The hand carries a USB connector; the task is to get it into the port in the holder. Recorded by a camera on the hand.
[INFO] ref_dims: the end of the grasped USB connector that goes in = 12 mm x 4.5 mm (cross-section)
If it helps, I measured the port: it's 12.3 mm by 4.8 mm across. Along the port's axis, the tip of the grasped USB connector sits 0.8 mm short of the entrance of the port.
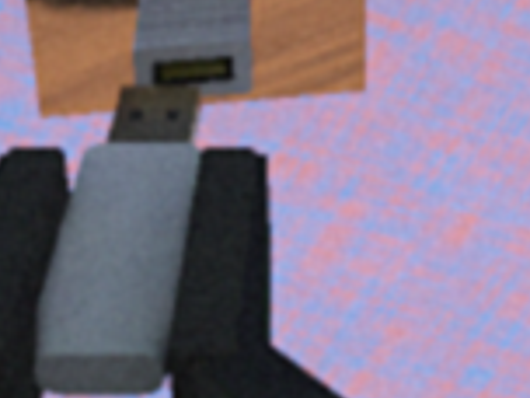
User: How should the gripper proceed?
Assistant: Tilt the USB connector's back end 6° right and 3° closer to the camera, pivoting on its tip. Shift the USB connector 4 mm right and 4 mm closer to the camera. Then slide it straight in.

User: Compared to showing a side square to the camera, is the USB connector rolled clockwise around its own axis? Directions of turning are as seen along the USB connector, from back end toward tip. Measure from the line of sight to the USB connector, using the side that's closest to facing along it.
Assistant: No
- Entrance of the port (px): [193, 71]
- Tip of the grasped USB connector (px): [162, 95]
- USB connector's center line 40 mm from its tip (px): [99, 374]
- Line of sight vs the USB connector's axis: 47°
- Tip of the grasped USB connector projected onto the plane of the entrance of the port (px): [162, 90]
